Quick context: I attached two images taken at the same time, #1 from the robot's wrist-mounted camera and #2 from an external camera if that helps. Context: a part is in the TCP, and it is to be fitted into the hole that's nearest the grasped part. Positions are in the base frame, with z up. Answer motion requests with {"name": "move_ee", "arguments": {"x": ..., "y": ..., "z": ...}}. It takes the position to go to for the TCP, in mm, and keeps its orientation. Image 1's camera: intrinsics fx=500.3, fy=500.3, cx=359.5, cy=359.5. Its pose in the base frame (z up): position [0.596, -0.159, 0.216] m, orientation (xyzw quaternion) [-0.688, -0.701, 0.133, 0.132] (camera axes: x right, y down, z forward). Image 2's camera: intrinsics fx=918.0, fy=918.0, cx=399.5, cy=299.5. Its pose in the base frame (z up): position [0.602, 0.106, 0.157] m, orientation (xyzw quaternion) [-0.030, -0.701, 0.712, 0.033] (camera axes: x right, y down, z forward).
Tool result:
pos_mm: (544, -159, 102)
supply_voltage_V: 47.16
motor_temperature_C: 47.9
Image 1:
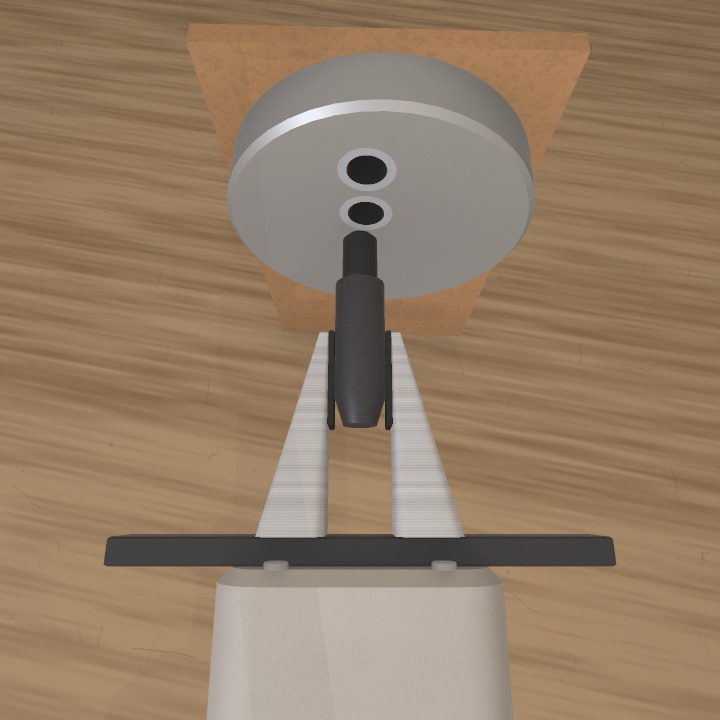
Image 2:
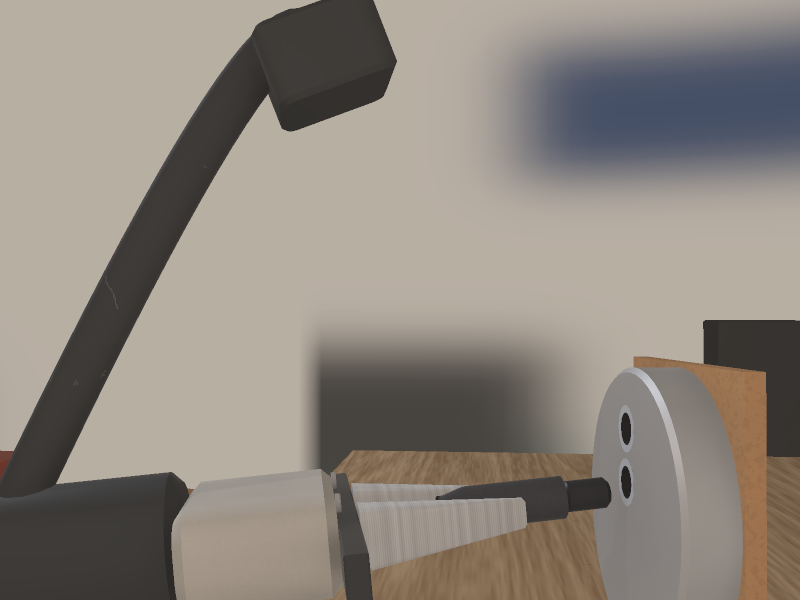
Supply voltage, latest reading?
47.16 V
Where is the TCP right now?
(544, -159, 102)
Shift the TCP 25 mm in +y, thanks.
{"name": "move_ee", "arguments": {"x": 544, "y": -134, "z": 102}}
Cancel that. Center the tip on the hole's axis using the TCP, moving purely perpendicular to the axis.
{"name": "move_ee", "arguments": {"x": 544, "y": -158, "z": 105}}
